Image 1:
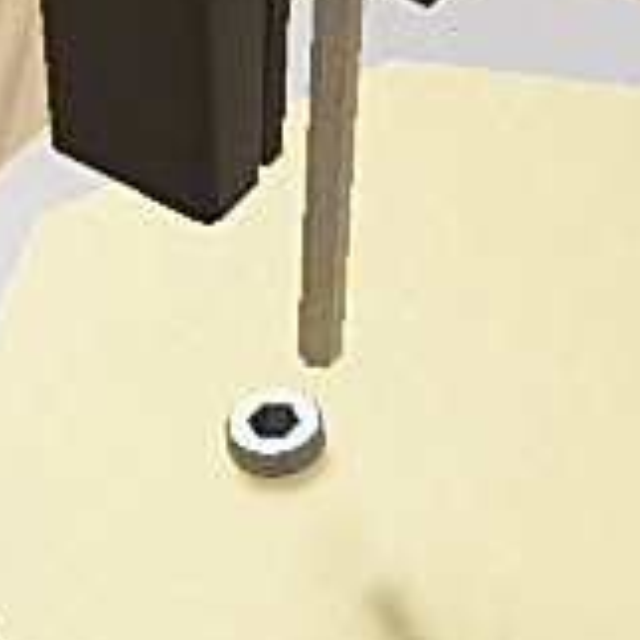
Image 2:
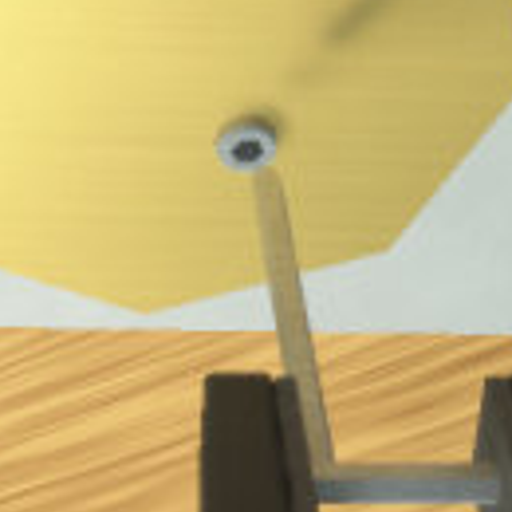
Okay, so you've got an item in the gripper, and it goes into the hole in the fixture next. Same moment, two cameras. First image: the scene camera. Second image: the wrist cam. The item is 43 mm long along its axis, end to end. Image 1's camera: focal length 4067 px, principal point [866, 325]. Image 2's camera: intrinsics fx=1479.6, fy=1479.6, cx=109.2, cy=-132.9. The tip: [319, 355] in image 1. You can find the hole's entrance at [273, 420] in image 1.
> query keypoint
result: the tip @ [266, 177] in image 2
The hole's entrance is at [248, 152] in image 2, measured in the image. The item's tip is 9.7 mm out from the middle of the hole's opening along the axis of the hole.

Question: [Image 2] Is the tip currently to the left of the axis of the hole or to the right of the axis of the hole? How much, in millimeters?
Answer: 1.4 mm right
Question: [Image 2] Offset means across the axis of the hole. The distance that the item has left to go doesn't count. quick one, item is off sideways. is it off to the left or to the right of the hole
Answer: to the right
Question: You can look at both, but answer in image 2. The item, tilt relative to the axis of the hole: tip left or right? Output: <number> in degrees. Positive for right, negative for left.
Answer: 1
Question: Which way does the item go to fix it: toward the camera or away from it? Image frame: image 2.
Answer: Away from the camera, 5.1 mm.
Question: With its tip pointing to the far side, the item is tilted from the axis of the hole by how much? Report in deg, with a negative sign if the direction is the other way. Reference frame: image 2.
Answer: 7
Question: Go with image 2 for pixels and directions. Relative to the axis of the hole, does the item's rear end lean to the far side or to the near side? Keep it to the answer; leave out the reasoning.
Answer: near side
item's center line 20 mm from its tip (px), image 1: [330, 155]
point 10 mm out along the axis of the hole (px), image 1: [259, 324]
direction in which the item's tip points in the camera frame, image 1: [-0.13, 0.68, 0.72]
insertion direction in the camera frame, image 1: [-0.01, 0.70, 0.71]
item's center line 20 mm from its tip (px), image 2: [288, 304]
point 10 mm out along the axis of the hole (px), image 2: [259, 214]
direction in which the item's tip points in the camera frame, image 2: [-0.01, -0.42, 0.91]
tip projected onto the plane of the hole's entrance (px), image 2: [254, 117]
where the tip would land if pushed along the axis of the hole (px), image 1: [331, 448]
